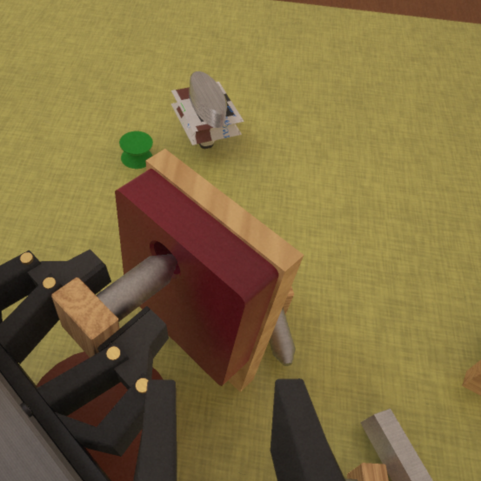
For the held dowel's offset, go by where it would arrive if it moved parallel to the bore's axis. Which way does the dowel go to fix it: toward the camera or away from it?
Away from the camera, 8.0 mm.
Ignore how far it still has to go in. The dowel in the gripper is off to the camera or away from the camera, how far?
To the camera, 8.0 mm.
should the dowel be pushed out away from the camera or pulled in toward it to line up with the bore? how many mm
pushed out away from the camera, 8.0 mm
